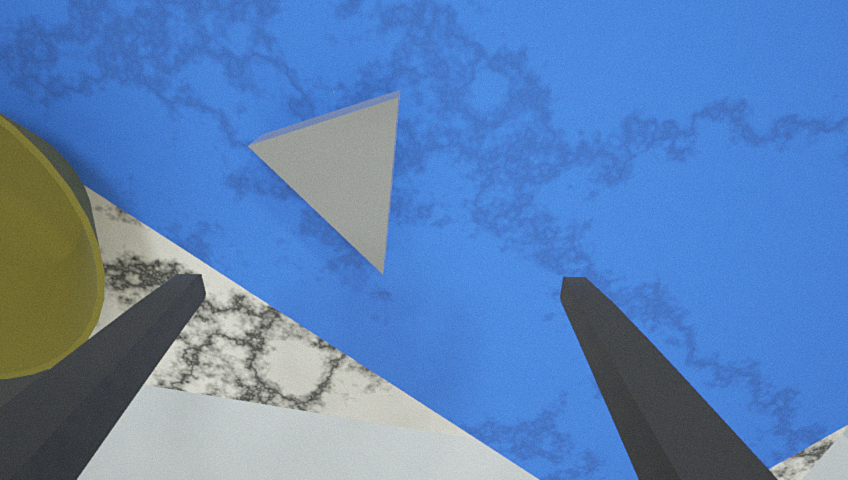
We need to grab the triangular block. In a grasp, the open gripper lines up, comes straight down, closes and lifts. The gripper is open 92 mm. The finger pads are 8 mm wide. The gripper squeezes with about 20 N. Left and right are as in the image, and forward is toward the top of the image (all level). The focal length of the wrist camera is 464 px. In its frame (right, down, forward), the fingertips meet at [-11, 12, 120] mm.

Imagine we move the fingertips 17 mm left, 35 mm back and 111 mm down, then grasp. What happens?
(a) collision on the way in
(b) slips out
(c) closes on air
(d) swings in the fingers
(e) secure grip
c
